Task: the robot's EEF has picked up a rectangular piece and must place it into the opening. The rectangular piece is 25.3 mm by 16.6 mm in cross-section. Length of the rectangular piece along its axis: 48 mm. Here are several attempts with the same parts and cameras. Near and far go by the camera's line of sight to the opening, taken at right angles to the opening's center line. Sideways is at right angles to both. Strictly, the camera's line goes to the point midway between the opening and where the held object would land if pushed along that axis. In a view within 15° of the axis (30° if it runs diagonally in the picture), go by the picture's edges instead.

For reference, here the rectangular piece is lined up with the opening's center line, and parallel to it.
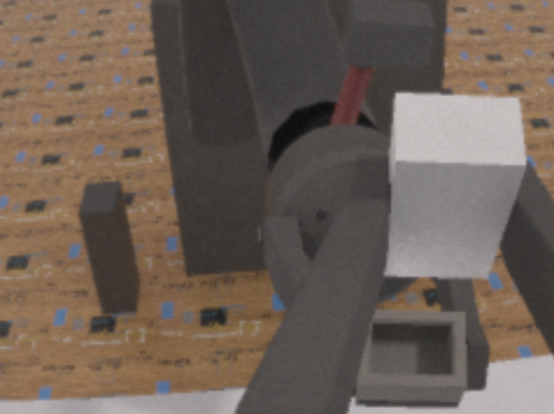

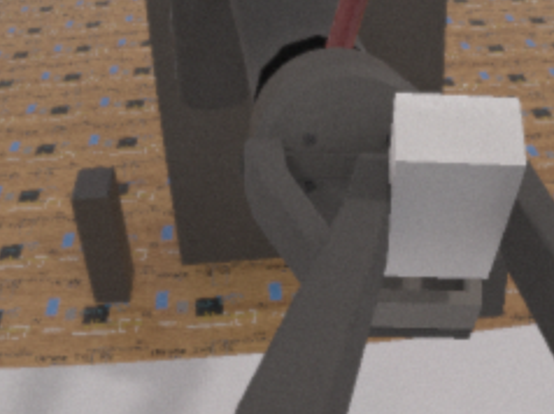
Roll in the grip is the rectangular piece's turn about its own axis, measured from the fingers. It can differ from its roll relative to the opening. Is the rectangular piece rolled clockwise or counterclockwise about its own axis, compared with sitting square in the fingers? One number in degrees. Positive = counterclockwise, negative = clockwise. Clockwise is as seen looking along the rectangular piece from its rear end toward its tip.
0
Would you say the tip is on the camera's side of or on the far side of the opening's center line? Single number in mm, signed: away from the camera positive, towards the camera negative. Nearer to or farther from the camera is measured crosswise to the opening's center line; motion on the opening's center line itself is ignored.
-1.7
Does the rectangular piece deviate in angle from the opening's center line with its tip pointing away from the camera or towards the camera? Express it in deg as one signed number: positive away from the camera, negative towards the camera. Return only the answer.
0
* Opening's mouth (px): (414,258)

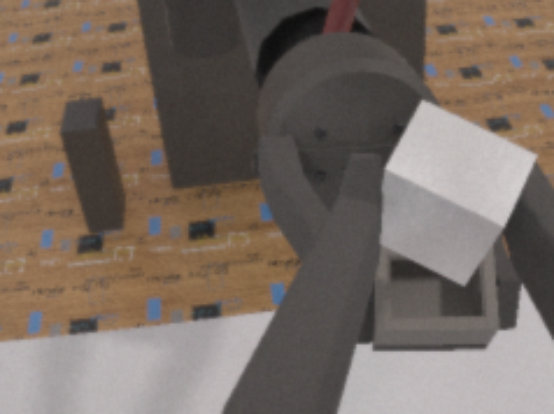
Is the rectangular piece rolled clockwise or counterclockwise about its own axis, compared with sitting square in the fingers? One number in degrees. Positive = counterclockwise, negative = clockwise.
-25
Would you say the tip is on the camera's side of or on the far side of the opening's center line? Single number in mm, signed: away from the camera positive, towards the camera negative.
1.5
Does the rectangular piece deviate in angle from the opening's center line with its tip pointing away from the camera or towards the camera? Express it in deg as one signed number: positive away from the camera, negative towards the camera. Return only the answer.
6
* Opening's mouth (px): (436,286)

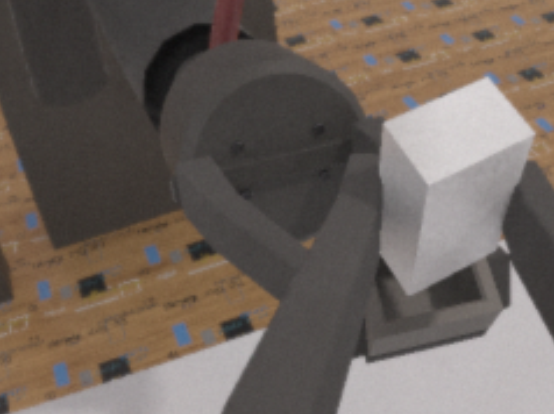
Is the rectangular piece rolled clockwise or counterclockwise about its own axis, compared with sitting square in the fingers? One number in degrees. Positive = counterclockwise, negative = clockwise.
31
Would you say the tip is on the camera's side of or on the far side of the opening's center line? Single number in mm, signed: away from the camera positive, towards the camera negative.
3.0
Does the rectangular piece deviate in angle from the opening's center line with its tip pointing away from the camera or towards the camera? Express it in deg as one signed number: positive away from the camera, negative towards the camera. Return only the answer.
-3
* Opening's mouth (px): (426,278)

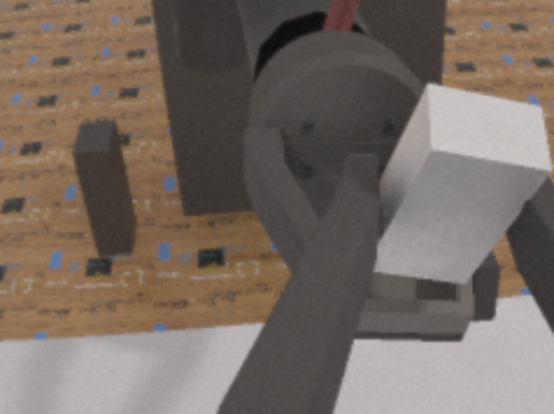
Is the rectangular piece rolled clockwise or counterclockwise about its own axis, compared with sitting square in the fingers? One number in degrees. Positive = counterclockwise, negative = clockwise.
1
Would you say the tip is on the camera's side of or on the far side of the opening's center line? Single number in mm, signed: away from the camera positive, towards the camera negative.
-2.5
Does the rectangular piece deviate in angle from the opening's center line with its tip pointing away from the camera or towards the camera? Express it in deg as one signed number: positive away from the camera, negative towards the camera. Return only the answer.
-9
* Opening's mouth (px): (408,267)

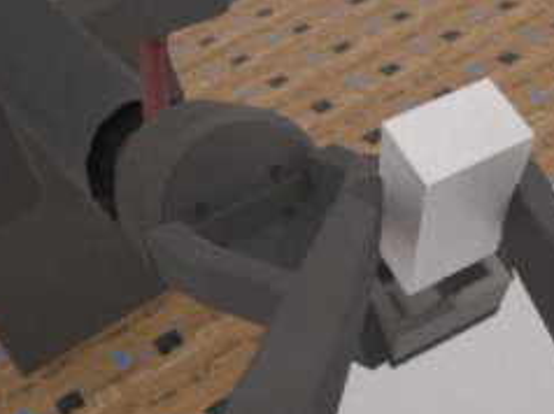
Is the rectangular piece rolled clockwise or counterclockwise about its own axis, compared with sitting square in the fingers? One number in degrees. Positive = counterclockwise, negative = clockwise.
30
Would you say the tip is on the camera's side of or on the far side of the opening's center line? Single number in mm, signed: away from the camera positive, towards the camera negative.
-0.1
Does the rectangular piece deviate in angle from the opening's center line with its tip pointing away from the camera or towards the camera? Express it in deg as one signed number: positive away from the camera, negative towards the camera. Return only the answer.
0
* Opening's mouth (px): (430,268)

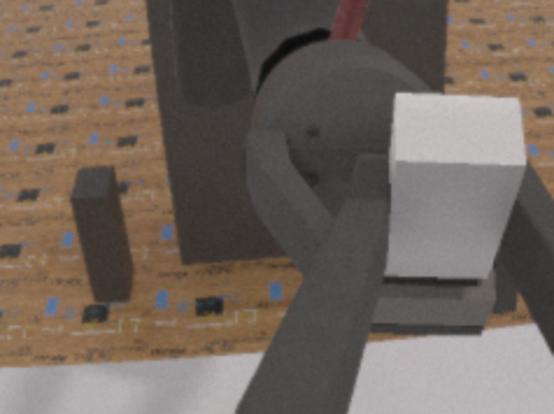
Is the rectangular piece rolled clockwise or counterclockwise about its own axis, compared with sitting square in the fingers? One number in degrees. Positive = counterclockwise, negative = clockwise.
0
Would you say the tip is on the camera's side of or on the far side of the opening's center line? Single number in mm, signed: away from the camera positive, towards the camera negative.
0.6
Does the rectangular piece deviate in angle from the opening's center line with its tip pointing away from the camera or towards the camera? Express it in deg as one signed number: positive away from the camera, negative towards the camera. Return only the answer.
0
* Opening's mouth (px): (424,251)

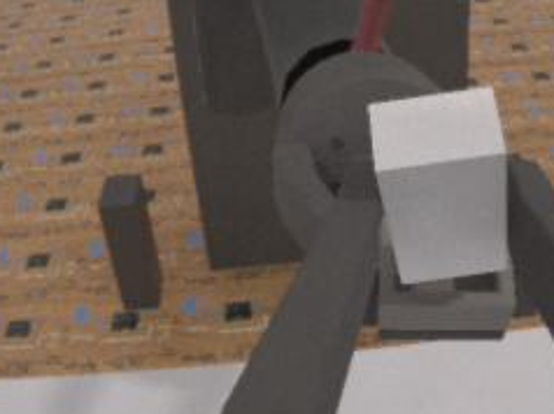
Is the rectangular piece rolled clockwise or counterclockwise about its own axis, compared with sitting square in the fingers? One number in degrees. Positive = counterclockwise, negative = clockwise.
5
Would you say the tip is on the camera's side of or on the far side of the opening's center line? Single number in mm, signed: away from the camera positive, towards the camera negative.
-2.0
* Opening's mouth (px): (446,260)
